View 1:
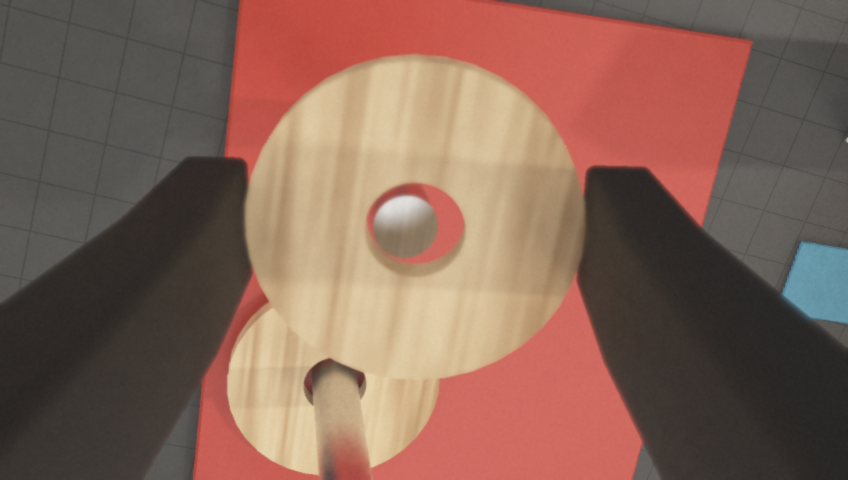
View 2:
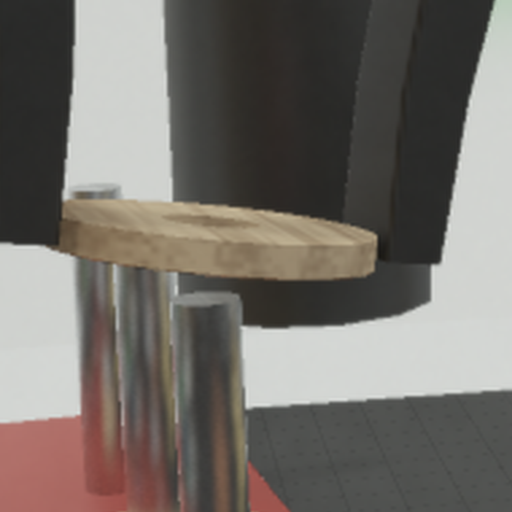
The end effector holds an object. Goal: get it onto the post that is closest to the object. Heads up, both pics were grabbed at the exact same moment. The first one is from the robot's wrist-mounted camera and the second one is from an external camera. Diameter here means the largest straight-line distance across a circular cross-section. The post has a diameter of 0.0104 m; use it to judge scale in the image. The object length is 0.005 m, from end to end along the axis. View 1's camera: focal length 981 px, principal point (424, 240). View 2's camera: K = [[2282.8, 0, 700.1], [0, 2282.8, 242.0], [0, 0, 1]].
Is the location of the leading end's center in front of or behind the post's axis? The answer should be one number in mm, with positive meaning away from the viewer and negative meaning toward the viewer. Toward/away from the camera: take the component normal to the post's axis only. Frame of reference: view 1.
-3.7

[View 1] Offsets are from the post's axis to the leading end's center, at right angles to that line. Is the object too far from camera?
No

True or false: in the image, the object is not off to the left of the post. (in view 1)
True

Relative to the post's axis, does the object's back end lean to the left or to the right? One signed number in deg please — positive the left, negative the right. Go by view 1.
8

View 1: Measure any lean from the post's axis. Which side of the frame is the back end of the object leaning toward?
Left
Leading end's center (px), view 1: (415, 218)
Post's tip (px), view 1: (405, 227)
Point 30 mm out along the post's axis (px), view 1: (434, 308)
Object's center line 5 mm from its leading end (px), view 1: (415, 230)
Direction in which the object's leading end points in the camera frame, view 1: [0.01, -0.37, 0.93]
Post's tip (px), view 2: (205, 298)
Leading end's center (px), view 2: (208, 254)
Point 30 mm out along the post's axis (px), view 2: (195, 100)
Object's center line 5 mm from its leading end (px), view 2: (211, 221)
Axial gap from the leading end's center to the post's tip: 7.4 mm
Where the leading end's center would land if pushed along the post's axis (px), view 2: (210, 303)
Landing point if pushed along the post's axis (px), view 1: (409, 202)
